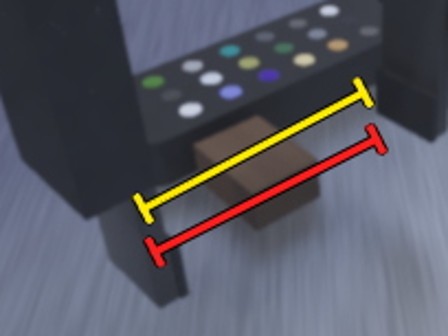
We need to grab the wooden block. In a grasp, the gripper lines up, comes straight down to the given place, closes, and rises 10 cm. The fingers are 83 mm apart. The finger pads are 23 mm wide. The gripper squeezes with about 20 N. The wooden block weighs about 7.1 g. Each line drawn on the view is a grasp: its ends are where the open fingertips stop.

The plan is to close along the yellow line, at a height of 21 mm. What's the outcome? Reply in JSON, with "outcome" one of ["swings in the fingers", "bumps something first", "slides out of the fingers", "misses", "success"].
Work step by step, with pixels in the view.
Open fingertips: (143, 208) and (363, 92)
Way in: clear.
Between the pads: nothing. They close 6 mm short of it.
Answer: {"outcome": "misses"}
